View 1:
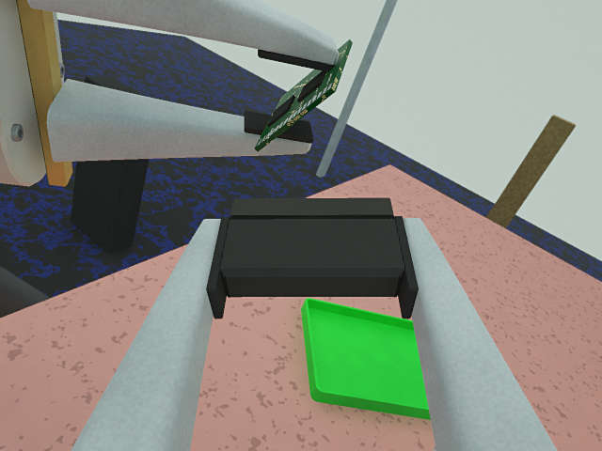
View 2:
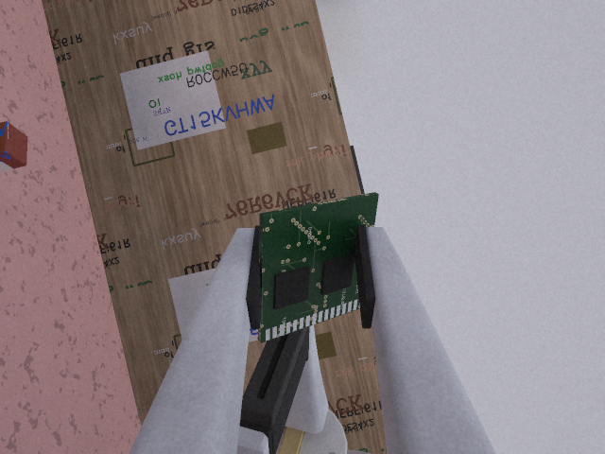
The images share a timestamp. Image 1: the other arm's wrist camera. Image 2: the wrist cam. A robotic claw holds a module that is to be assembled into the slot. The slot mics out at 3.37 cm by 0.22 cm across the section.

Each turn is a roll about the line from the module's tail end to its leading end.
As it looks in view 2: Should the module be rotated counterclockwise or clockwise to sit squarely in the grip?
clockwise

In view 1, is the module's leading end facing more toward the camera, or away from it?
toward

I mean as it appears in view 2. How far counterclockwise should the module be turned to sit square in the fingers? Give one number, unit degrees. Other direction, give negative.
-32

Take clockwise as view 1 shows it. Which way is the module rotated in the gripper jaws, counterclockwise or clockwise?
clockwise

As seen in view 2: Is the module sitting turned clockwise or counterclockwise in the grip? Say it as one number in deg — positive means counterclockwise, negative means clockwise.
+32
